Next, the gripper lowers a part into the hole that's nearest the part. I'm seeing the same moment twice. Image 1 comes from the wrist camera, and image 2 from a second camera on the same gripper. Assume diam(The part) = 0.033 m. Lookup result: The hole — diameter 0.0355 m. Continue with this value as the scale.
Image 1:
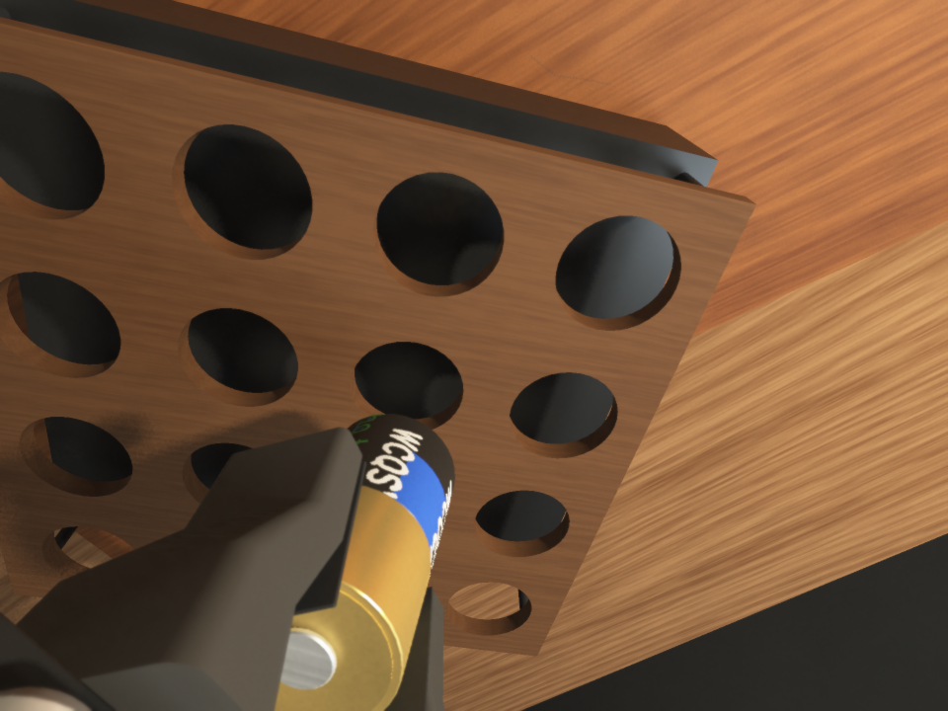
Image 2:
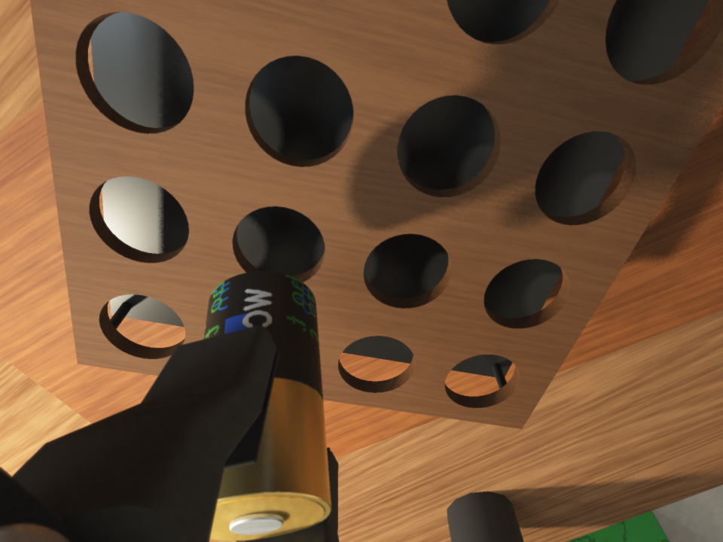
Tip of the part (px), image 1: [392, 471]
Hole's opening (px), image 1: [407, 389]
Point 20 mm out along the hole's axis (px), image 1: [401, 430]
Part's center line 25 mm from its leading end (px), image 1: [365, 526]
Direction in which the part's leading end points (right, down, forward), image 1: [0.10, -0.28, 0.95]
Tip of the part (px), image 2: [263, 306]
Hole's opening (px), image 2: [279, 248]
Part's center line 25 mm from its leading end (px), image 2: [261, 376]
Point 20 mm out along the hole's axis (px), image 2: [270, 276]
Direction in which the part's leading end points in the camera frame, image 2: [-0.13, -0.71, 0.69]
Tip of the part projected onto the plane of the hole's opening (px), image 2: [280, 249]
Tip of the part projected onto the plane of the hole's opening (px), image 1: [405, 389]
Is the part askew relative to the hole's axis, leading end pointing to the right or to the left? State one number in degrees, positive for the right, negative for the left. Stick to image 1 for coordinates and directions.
9.3
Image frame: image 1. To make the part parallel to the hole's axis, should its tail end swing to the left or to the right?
Right
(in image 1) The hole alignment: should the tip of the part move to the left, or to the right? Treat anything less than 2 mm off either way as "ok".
ok
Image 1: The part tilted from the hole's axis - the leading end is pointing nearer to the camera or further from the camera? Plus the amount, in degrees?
Further, 13.3°
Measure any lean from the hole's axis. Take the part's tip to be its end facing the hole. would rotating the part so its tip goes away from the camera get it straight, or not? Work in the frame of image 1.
no
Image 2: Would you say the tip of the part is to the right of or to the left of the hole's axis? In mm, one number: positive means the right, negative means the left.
0.6
